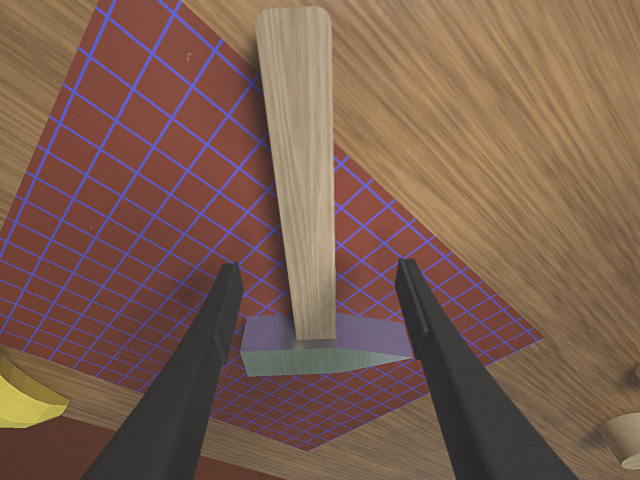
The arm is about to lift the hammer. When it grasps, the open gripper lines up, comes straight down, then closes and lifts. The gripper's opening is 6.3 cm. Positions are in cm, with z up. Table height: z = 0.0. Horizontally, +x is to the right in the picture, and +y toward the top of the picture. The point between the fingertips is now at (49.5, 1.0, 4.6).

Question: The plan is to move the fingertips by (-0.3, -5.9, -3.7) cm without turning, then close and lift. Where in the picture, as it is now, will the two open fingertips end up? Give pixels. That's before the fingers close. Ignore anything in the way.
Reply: (260, 305) and (364, 302)

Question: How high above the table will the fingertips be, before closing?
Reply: 0.9 cm

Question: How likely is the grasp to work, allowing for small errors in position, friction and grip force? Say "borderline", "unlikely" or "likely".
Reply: likely

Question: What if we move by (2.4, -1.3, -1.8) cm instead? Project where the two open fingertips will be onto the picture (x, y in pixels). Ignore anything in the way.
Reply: (302, 269) and (433, 266)

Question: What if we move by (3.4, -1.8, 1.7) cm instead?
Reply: (326, 336) and (483, 331)

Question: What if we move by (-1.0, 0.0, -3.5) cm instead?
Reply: (232, 227) and (360, 224)

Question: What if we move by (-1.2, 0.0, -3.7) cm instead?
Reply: (230, 224) and (356, 221)
